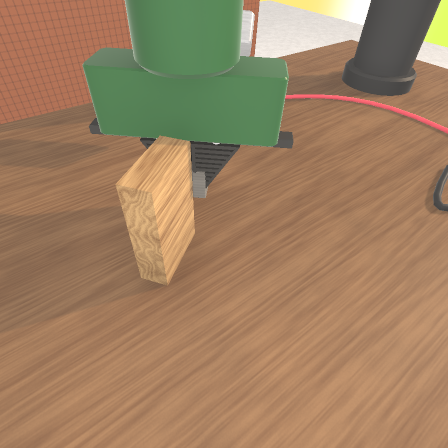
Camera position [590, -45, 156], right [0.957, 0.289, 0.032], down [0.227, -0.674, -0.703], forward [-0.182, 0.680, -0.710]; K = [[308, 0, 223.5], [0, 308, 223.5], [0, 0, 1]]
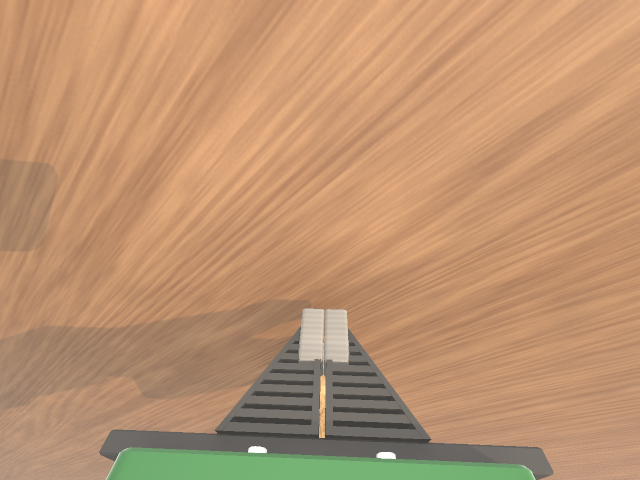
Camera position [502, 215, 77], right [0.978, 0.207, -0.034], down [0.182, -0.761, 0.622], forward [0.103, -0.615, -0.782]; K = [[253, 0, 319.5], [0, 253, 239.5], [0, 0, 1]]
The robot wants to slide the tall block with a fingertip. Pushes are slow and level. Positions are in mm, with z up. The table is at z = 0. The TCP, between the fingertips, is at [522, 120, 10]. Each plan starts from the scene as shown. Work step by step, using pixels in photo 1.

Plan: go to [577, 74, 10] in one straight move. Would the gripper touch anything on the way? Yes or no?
Path of the gripper's tip: [194, 191] to [252, 255]
Height above the table: 10 mm to 10 mm
After 18 mm, the body of the gripper hits the tall block at [161, 151].
Answer: Yes

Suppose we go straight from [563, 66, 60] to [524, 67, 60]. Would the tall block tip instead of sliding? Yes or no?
Center of mass: [164, 214]
Path: [232, 194] to [158, 178]
The push is 60 mm up, and the edge of the base is 9 mm past the center of mass.
Tipping takes table friction over about 0.1, and most tables have more.
Answer: Yes
